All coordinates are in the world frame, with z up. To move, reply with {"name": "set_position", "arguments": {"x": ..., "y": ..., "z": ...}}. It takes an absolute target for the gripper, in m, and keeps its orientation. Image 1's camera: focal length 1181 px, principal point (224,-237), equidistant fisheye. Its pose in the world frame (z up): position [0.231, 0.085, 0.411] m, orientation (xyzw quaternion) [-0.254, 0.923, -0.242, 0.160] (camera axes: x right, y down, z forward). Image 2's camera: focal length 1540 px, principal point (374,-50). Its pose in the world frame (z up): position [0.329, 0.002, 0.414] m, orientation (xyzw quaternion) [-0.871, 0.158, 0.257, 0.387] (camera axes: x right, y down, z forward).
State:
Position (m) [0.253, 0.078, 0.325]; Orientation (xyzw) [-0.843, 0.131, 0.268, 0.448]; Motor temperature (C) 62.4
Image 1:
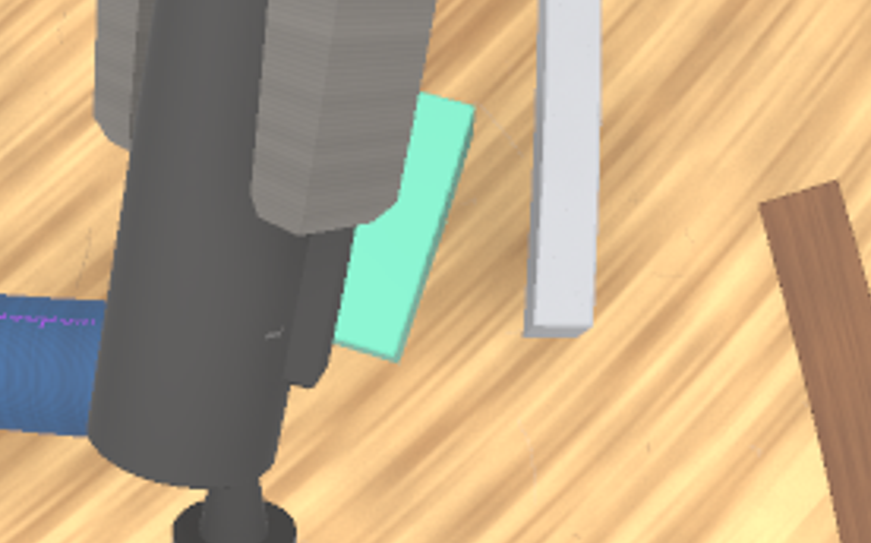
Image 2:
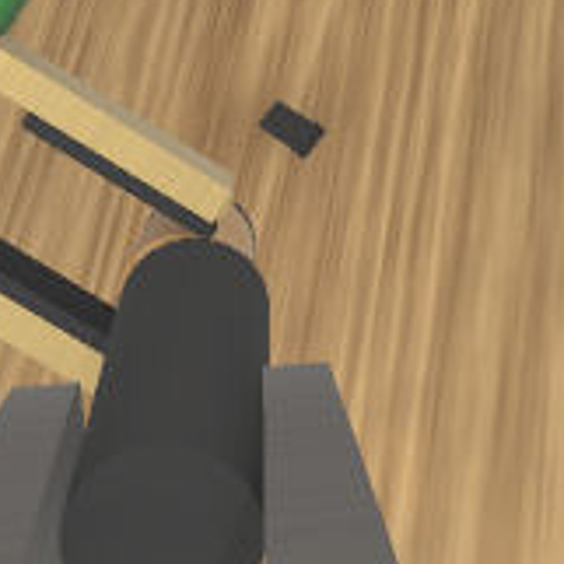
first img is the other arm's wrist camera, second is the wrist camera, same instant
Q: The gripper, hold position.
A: {"name": "set_position", "arguments": {"x": 0.253, "y": 0.078, "z": 0.325}}
